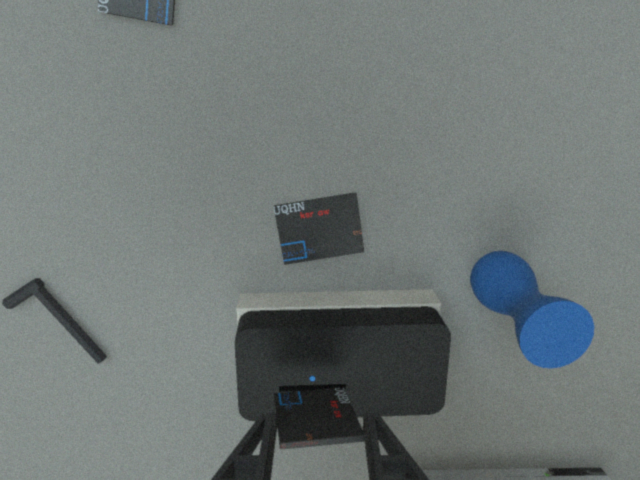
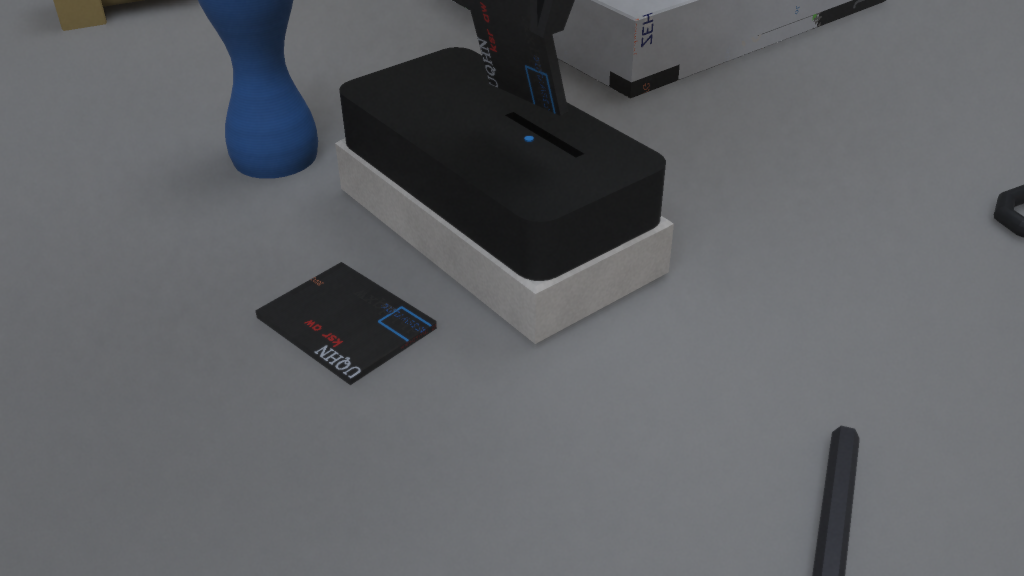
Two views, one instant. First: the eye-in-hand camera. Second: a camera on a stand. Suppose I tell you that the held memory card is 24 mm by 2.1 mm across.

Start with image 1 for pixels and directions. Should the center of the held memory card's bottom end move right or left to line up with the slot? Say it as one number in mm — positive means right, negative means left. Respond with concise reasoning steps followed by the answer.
Leading end at (309, 393), slot at (312, 387)
Gap along the axis ≈ 11.3 mm
Pushed straight in, it lands at (307, 374)
Its miss has a component of 3.6 px left
Scale that way ≈ 2.75 px/mm
Offset = 3.6 / 2.75 = 1.3 mm
So: 1.3
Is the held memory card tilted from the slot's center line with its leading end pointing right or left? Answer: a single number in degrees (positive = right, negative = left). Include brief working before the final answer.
Leading end at (309, 393)
30 mm back along its center line: (321, 438)
If it were straight, that would be at (312, 457)
The difference has a component of 10.2 px right
At about 3.54 px/mm, that's 10.2 / 3.54 = 2.9 mm
Its rear end leans asin(2.9 / 30) = 6° that way, so its leading end points left
So: -6
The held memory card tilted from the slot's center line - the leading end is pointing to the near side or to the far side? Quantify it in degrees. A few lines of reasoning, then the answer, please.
Leading end at (309, 393)
30 mm back along its center line: (321, 438)
If it were straight, that would be at (312, 457)
The difference has a component of 16.0 px to the near side
At about 2.89 px/mm, that's 16.0 / 2.89 = 5.5 mm
Its rear end leans asin(5.5 / 30) = 11° that way, so its leading end points to the far side
So: 11° to the far side
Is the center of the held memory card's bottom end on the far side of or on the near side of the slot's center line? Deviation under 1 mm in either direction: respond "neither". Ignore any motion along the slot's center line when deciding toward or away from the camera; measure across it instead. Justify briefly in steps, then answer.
Image 1: leading end at (309, 393), slot at (312, 387)
Image 2: leading end at (527, 97), slot at (543, 133)
Let g be the gap along the axis, d the offset away from image 1's camera, and s the offset to the right in image 1
s ≈ -1.3 mm
In image 1 it looks 1.7 mm out along the axis: 0.57 g + 0.82 d = 1.7
In image 2 it looks 7.5 mm out along the axis: 0.87 g + 0.33 d + 0.36 s = 7.5
Solving: g = 11.4 mm, d = -5.8 mm
So: near side
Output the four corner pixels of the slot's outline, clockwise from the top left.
(278, 385), (345, 383), (345, 389), (279, 391)
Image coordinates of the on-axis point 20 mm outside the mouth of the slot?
(315, 424)
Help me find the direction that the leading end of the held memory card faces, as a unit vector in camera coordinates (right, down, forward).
[-0.14, -0.13, 0.98]
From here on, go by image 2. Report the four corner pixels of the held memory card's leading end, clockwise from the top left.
(489, 84), (497, 80), (568, 112), (560, 117)
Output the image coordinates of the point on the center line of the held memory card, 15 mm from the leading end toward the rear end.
(512, 33)
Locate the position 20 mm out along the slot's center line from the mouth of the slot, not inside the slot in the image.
(544, 49)
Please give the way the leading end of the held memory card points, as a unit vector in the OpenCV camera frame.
[0.21, 0.74, 0.64]
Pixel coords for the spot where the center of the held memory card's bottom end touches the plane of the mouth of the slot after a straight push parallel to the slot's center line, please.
(527, 145)
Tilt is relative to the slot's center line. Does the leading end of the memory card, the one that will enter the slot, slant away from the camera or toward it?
away
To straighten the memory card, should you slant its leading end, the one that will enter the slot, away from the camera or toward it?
toward
